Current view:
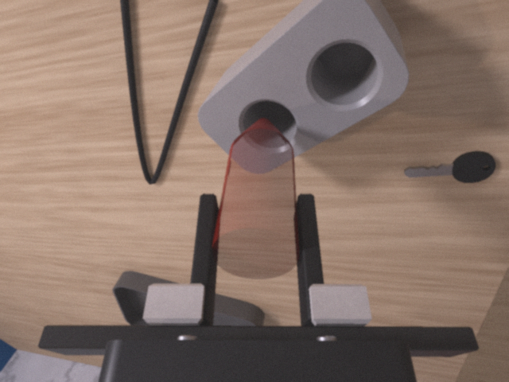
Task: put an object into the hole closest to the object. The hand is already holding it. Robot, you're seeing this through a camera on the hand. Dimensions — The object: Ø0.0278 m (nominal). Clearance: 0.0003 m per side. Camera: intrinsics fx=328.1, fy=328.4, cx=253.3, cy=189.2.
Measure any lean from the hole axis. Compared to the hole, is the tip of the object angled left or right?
Left.

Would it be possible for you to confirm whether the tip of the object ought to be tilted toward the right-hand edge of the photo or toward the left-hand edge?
It ought to be tilted toward the right-hand edge.

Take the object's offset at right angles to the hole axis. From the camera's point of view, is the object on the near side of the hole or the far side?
The near side.

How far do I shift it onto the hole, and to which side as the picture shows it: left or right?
3.0 mm to the right
